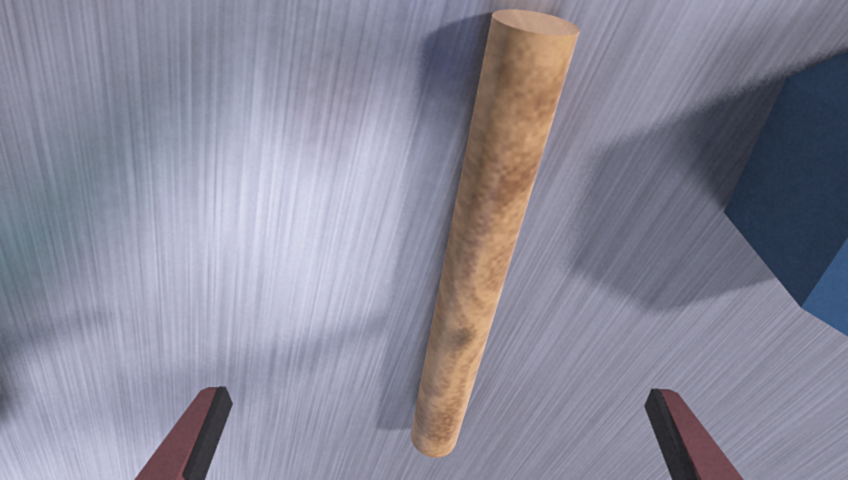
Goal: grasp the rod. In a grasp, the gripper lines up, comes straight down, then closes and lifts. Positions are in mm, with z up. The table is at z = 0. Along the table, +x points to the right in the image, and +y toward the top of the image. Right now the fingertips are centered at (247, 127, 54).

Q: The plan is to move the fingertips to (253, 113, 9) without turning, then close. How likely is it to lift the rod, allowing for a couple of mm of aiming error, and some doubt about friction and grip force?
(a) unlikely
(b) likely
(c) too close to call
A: b
